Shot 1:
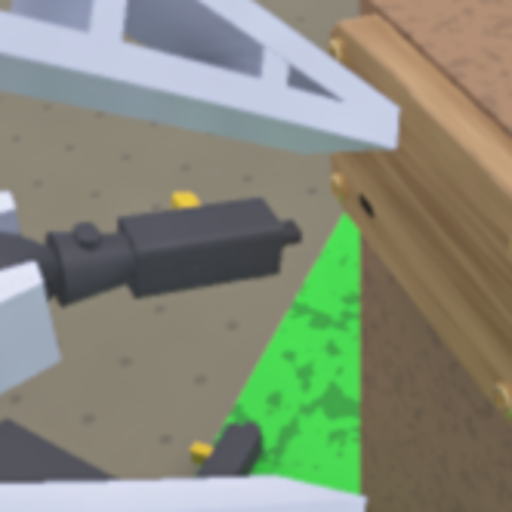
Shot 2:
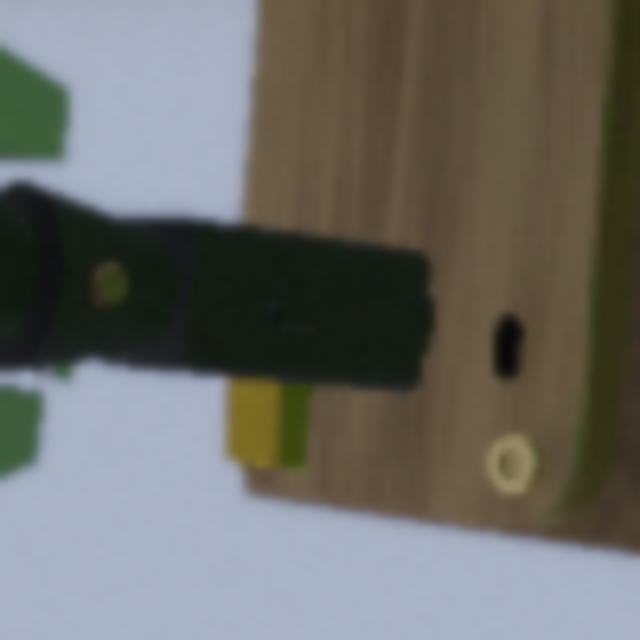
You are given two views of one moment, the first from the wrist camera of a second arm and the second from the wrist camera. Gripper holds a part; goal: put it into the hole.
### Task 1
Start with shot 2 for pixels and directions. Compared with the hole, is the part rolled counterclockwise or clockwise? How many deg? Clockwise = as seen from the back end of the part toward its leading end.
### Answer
Hard to tell from this view: somewhere between 20° clockwise and 8° counterclockwise. A closer look or another angle would help.
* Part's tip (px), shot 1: (296, 231)
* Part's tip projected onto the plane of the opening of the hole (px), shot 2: (507, 330)
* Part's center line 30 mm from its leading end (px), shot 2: (122, 289)
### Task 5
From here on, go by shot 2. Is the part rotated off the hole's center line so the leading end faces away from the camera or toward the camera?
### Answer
Toward
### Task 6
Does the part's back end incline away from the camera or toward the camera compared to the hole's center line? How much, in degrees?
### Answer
Away, 10°
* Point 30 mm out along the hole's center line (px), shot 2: (293, 334)
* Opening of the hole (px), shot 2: (507, 347)
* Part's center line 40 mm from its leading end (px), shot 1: (50, 270)
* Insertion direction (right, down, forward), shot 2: [0.69, 0.07, 0.72]
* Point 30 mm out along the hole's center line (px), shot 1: (192, 255)
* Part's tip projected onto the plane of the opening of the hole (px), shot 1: (370, 210)
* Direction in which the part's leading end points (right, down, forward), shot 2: [0.80, 0.10, 0.60]
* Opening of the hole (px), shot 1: (366, 206)
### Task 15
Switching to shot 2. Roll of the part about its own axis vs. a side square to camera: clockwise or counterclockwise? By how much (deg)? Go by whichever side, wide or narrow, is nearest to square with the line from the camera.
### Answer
Can't tell exactly from this view: somewhere between 7° clockwise and 21° counterclockwise. I'd look again from closer, or from another side.
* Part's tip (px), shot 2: (423, 323)
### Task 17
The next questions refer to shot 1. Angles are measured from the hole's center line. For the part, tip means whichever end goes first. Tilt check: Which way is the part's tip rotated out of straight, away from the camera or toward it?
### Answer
The tip is rotated 7° away from the camera.
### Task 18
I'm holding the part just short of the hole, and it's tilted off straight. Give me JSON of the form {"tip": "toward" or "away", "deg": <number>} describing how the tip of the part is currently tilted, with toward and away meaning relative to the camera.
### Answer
{"tip": "away", "deg": 7}
